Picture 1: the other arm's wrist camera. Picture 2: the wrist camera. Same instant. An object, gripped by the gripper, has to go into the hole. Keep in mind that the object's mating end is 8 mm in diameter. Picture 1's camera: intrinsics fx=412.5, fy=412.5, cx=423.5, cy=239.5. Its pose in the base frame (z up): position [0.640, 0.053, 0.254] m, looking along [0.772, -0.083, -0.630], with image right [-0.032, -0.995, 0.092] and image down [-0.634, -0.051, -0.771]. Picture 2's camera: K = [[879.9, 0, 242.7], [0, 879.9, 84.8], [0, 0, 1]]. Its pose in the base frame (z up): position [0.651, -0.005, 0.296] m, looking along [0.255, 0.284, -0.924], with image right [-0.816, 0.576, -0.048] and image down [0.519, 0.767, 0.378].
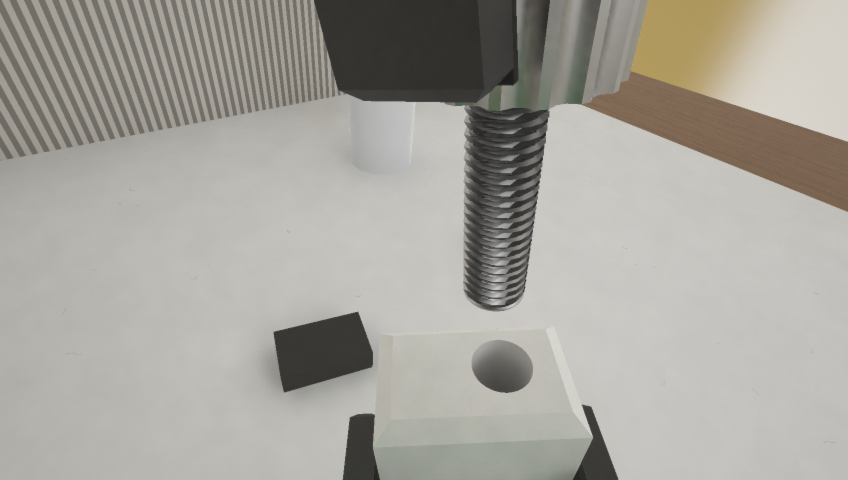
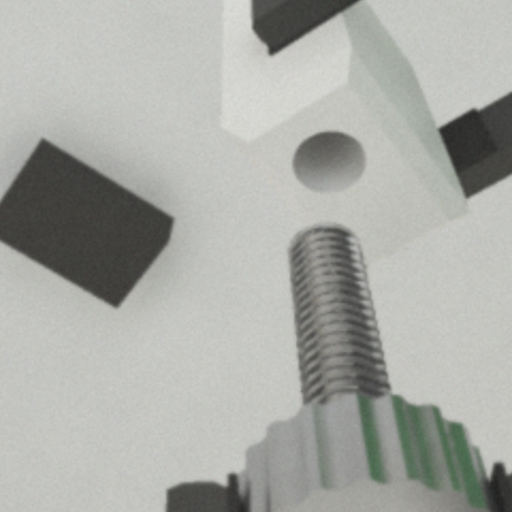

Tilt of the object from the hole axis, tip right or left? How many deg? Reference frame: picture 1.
right, 2°

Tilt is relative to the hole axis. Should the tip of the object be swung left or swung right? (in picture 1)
It should be swung left.

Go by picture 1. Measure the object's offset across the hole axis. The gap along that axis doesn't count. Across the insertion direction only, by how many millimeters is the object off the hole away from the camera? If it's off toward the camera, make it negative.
+2.5 mm

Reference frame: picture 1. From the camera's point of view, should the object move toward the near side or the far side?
Toward the near side.

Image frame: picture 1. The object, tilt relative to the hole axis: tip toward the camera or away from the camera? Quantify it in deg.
0°
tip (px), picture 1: (493, 289)
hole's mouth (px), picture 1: (501, 364)
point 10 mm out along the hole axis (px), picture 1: (509, 318)
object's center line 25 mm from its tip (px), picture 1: (507, 96)
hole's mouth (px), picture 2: (329, 162)
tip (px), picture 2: (324, 250)
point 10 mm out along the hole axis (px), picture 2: (338, 214)
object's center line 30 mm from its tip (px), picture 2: (364, 508)
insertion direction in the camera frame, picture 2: [-0.01, -0.47, 0.88]
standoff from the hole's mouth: 12.0 mm
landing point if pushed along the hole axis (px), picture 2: (314, 185)
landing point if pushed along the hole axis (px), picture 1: (486, 347)

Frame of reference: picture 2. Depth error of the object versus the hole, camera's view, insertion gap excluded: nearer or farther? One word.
farther

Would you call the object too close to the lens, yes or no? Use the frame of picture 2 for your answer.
No
